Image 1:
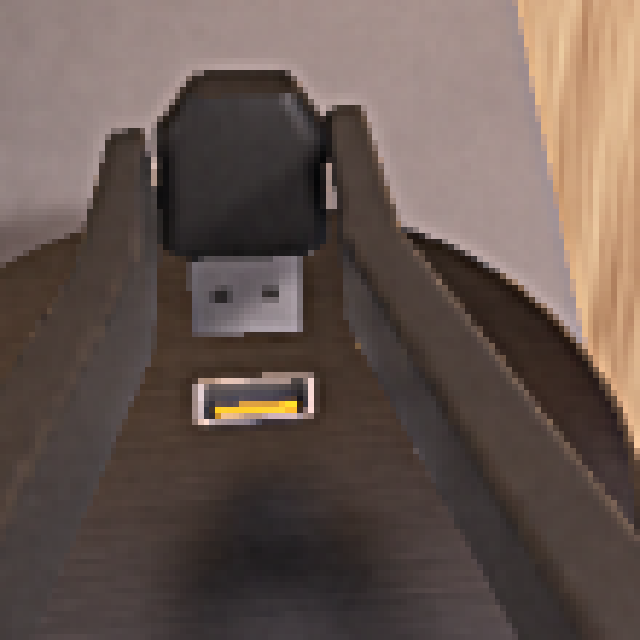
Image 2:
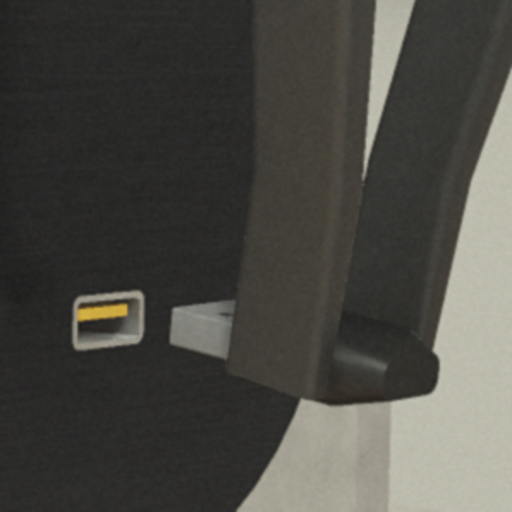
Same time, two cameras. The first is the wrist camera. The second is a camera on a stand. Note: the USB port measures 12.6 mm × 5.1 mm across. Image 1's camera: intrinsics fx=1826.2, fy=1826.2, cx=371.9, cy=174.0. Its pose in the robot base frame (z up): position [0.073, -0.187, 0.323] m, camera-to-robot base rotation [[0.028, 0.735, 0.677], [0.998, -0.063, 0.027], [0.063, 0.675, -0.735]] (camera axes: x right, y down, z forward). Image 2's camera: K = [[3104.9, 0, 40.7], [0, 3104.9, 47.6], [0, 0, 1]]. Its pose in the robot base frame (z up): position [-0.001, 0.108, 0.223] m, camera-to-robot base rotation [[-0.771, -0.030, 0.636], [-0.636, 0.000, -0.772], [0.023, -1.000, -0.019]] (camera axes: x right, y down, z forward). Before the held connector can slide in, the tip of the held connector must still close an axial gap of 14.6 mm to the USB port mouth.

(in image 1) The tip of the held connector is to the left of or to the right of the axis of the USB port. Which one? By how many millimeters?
0 mm

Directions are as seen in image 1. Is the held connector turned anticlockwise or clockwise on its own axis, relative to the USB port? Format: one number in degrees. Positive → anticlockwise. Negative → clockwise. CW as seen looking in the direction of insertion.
2

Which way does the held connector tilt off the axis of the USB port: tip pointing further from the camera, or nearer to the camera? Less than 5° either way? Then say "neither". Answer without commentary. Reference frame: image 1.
Nearer

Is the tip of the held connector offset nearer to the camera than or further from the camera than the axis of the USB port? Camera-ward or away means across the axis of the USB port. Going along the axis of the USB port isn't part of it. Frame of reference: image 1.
Nearer

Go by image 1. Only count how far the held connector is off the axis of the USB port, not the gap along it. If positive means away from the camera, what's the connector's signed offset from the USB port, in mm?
-1 mm
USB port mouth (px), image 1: (254, 398)
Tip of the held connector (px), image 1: (246, 321)
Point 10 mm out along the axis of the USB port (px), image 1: (247, 341)
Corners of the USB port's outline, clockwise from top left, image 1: (200, 385), (306, 378), (308, 411), (200, 419)
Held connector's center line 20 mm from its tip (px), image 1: (242, 176)
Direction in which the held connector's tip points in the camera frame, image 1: [-0.02, 0.81, 0.59]
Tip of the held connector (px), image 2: (201, 321)
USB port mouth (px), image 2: (108, 320)
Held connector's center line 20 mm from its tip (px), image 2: (331, 356)
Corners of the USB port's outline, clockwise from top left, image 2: (77, 303), (139, 296), (138, 336), (76, 344)
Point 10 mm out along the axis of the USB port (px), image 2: (172, 327)
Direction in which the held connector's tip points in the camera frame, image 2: [-0.73, -0.14, 0.67]
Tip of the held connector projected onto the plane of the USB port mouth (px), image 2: (108, 311)
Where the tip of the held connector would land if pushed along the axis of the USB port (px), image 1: (255, 405)

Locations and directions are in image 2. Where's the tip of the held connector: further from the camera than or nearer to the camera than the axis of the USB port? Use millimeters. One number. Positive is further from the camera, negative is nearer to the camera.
0
